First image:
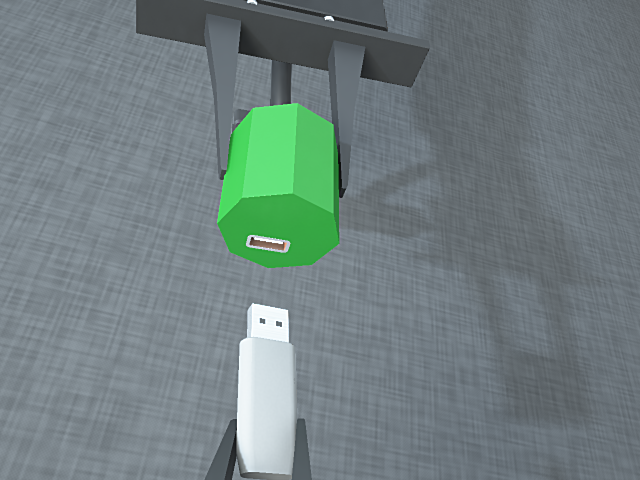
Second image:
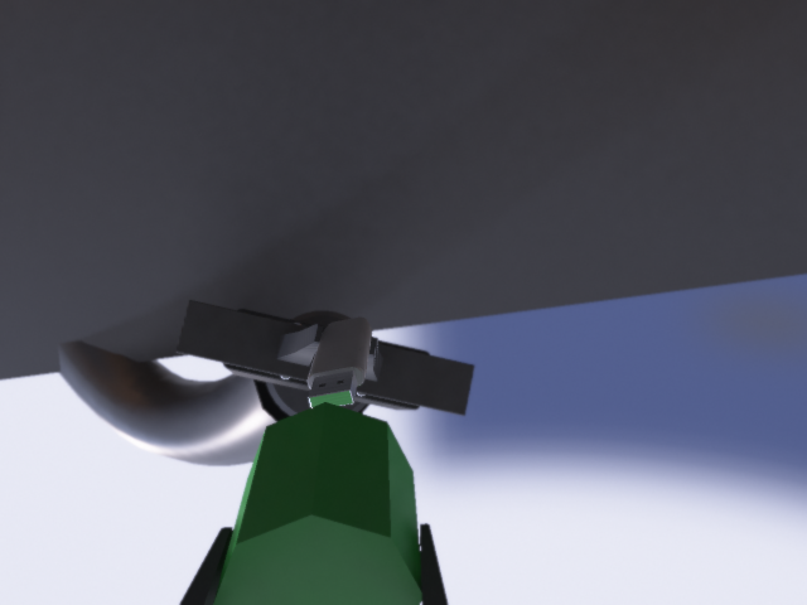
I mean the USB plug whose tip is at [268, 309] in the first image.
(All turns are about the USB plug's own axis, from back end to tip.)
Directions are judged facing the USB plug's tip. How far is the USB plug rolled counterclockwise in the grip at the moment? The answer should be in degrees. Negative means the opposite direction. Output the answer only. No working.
27
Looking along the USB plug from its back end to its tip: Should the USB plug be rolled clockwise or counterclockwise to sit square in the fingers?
Counterclockwise
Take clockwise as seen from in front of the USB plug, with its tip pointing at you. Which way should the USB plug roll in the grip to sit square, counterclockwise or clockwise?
Clockwise
